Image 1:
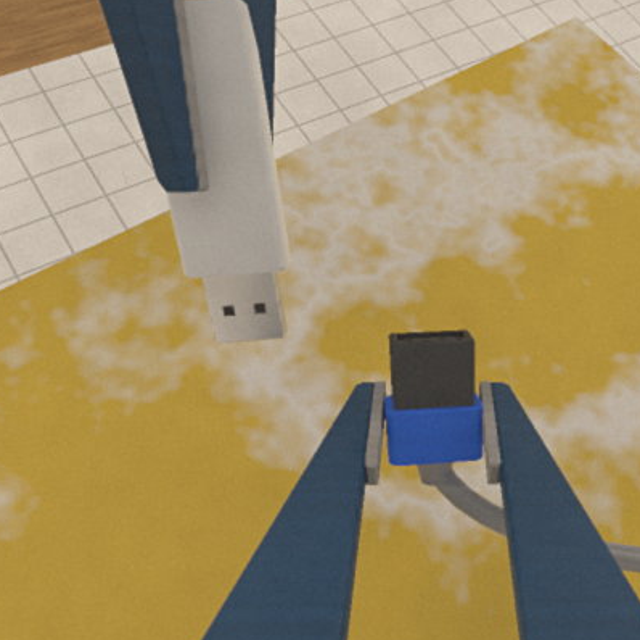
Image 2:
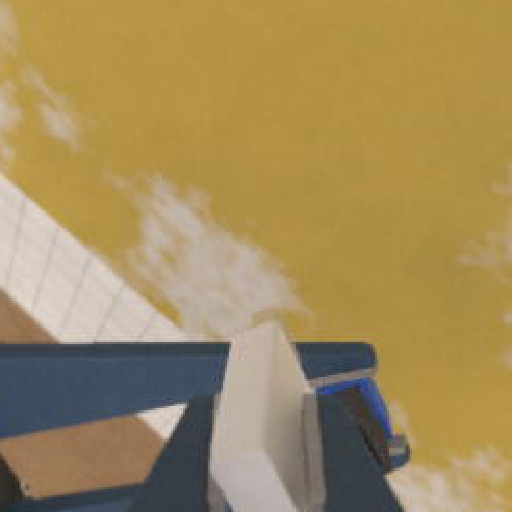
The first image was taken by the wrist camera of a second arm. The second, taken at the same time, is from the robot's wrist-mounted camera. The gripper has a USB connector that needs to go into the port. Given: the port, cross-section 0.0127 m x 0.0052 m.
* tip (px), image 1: [252, 337]
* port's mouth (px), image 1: [430, 336]
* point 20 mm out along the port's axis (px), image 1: [427, 225]
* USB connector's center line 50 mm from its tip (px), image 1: [191, 12]
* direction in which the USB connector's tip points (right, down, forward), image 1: [0.06, 0.91, 0.42]
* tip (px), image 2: [277, 336]
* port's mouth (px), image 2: [360, 452]
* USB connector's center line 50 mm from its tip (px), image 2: [260, 496]
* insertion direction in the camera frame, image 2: [-0.04, -0.59, 0.81]
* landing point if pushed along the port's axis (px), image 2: [277, 331]
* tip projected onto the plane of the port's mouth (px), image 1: [254, 348]
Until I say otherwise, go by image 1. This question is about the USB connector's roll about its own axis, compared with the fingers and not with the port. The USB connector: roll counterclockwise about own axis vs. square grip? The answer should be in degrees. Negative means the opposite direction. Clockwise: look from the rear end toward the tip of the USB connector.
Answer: 24
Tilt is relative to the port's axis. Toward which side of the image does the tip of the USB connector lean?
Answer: Right
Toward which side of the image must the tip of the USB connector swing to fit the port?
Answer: Left
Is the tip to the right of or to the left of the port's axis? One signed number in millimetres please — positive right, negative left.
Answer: -32.2
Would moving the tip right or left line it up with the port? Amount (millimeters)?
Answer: right, 32.2 mm
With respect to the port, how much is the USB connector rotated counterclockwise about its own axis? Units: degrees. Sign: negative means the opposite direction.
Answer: -3
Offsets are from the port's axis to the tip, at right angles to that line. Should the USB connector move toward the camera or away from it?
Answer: away
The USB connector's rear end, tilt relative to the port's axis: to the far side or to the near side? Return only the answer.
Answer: near side
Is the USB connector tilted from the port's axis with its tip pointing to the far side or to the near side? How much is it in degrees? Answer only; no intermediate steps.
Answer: far side, 2°
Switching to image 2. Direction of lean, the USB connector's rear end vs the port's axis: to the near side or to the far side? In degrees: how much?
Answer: near side, 2°
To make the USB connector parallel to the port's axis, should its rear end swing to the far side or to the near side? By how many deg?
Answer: far side, 2°
